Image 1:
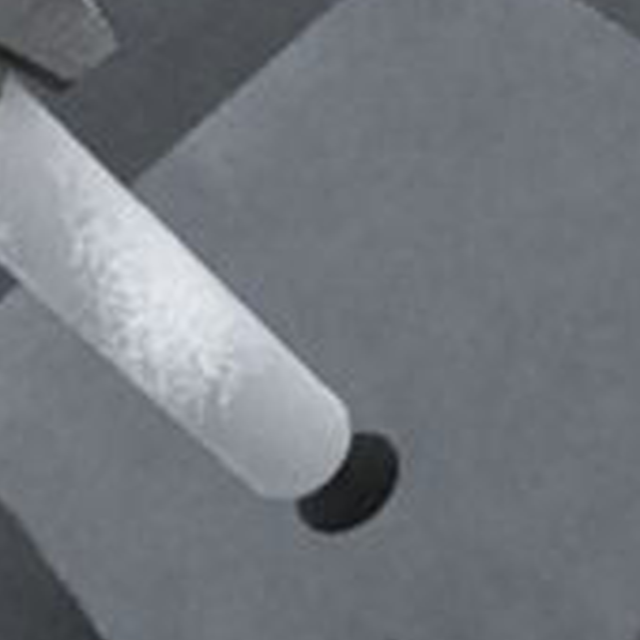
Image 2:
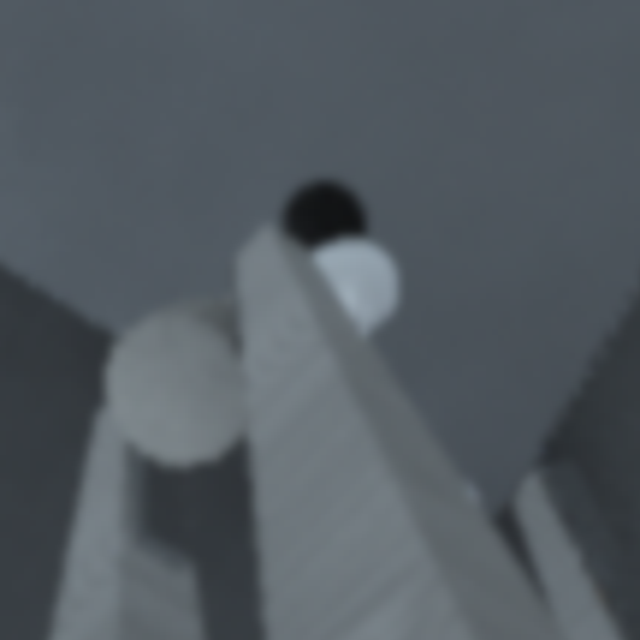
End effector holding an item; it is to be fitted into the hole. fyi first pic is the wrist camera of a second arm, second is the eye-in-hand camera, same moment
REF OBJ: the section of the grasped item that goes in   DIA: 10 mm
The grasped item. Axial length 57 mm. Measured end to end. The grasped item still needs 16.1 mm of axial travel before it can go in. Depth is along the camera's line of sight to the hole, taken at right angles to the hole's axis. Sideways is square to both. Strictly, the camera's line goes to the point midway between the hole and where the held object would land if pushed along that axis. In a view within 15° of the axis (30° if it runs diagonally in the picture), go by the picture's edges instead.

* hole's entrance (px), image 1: (347, 482)
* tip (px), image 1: (302, 450)
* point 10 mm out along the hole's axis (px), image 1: (294, 424)
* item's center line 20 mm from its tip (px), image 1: (168, 324)
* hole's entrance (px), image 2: (324, 224)
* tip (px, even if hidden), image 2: (355, 285)
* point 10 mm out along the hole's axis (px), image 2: (303, 230)
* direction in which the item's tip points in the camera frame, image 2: [0.38, -0.11, 0.92]
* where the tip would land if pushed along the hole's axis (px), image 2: (385, 270)
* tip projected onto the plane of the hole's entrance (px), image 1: (389, 545)
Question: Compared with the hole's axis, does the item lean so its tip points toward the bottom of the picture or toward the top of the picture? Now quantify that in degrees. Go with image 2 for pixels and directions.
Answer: 2 deg up
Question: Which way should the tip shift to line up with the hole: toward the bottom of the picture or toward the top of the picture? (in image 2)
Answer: up
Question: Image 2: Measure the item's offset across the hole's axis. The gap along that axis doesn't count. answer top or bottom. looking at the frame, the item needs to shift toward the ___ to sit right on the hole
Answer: top
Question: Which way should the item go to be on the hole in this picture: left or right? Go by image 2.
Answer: left
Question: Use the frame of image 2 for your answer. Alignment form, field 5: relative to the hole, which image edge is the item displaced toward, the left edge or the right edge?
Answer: Right edge
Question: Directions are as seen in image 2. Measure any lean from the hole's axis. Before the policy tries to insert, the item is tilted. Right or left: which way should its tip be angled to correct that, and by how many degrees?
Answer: Left, 2 degrees
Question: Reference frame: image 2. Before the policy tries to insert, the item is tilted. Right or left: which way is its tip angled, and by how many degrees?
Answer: Right, 2 degrees
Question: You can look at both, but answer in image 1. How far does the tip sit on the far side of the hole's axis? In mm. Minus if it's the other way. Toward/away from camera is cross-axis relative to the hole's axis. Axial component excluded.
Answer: -9
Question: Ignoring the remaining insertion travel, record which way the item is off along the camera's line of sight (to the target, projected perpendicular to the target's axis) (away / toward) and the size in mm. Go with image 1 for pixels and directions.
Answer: Toward, 9 mm
